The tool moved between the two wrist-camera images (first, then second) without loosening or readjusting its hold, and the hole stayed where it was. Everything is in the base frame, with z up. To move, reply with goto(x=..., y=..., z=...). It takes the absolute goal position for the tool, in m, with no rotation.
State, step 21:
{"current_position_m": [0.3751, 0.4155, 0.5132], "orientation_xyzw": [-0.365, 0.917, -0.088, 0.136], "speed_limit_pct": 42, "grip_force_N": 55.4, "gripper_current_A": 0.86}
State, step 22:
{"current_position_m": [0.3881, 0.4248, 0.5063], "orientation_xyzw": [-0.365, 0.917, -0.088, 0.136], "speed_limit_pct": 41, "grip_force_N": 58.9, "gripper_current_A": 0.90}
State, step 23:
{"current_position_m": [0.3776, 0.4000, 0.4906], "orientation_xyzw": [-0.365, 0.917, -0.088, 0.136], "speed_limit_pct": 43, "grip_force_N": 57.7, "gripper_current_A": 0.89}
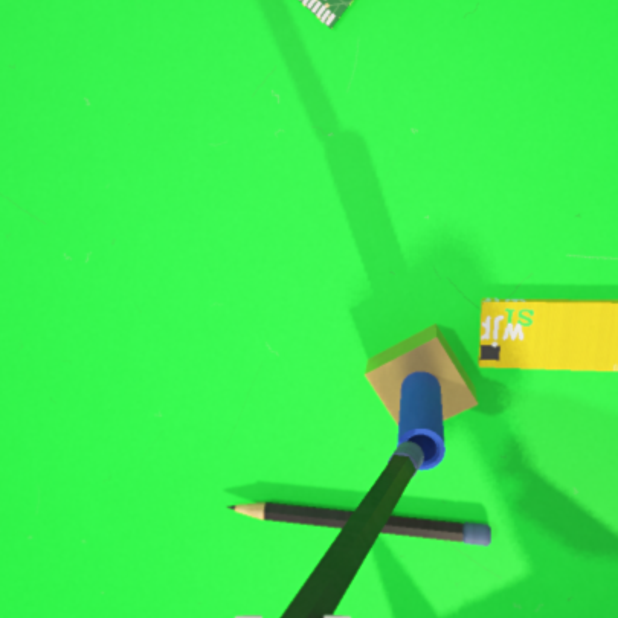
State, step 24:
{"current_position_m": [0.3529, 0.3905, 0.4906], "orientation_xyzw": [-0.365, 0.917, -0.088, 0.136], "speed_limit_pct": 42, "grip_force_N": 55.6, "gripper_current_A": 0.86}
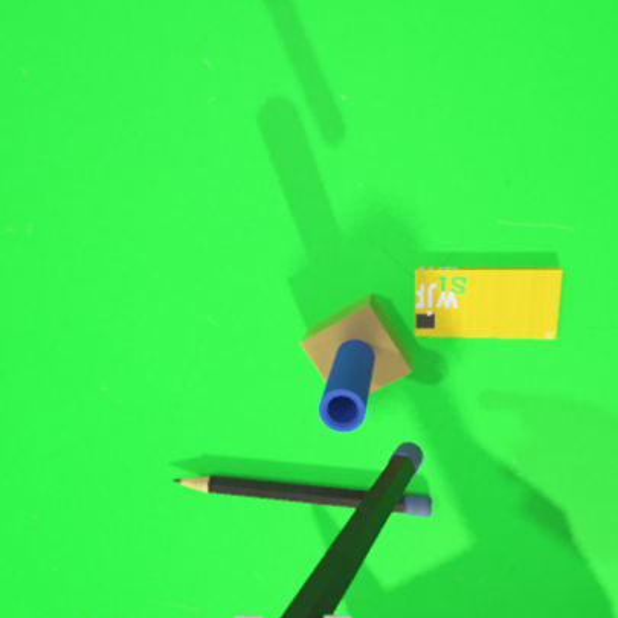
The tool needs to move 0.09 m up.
goto(x=0.3529, y=0.3905, z=0.5806)

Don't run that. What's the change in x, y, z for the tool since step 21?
[-0.0222, -0.0250, -0.0226]
